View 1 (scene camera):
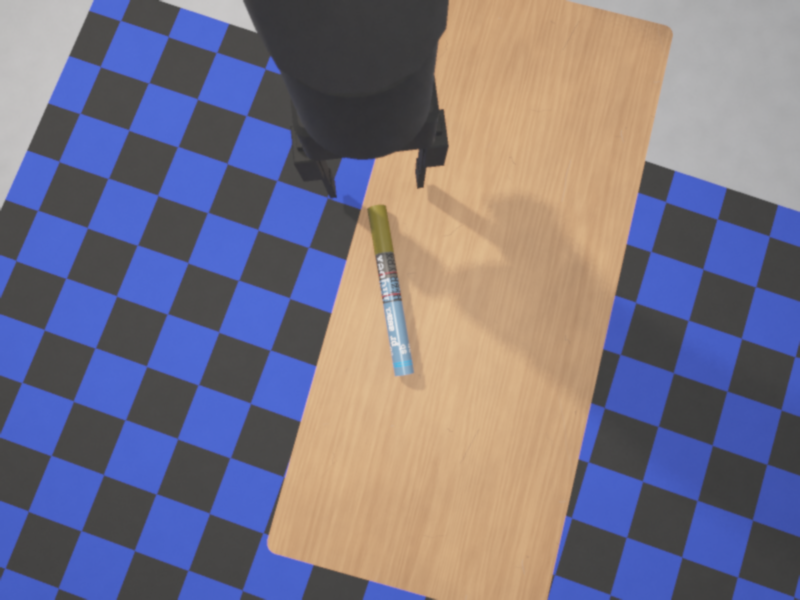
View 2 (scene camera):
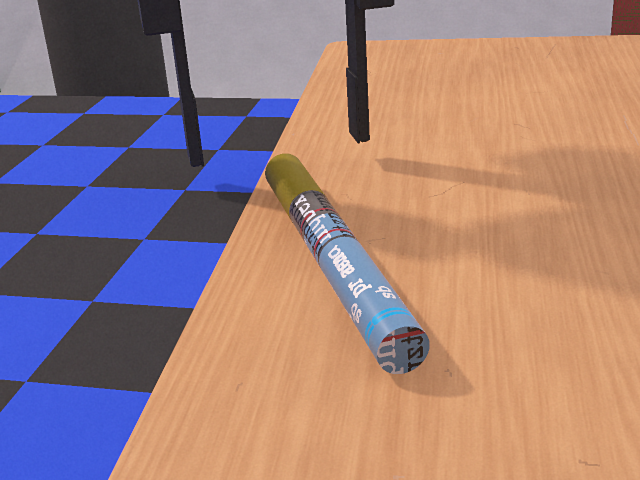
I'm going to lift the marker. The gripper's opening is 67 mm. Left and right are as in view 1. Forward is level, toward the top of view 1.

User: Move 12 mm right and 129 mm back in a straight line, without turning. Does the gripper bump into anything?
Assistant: No
